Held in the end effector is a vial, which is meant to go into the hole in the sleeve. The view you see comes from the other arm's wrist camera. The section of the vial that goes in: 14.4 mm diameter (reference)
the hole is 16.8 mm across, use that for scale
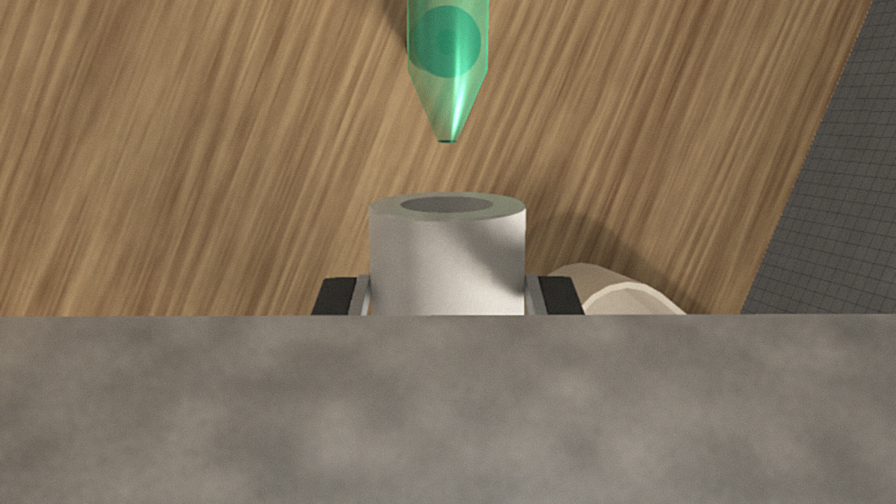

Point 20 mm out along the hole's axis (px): (446, 90)
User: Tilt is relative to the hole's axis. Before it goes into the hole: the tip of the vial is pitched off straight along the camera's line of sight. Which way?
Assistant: Away from the lens
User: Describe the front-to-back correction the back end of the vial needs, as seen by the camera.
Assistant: Leaning away from the camera
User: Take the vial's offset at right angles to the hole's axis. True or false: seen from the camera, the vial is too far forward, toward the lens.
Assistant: False
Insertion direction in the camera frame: [0.01, 0.97, 0.23]
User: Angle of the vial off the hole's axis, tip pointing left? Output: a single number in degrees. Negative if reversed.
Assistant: +1
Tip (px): (447, 141)
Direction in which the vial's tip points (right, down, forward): [0.00, 0.95, 0.30]
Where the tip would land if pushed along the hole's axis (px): (447, 197)
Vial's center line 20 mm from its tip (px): (447, 29)
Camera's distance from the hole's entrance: 15.0 cm
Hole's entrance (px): (447, 204)
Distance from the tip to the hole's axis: 7 mm
